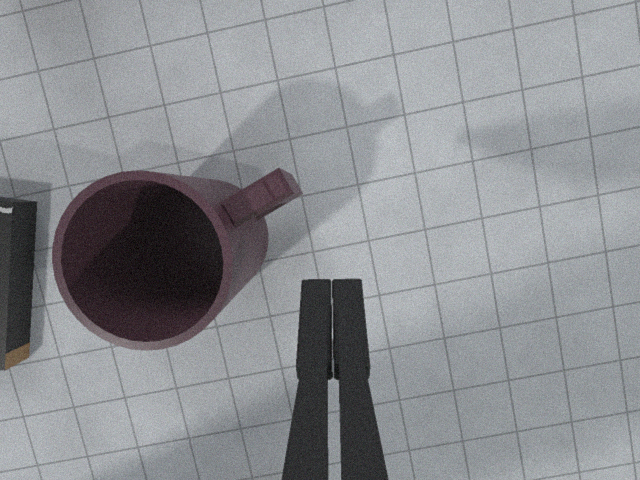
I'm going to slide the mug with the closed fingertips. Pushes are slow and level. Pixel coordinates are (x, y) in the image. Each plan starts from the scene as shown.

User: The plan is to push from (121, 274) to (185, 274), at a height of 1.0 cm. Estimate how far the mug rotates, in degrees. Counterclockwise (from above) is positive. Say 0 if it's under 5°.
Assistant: 20

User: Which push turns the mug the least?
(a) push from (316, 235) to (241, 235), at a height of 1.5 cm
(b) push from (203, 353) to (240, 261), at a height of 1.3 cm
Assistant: (a)
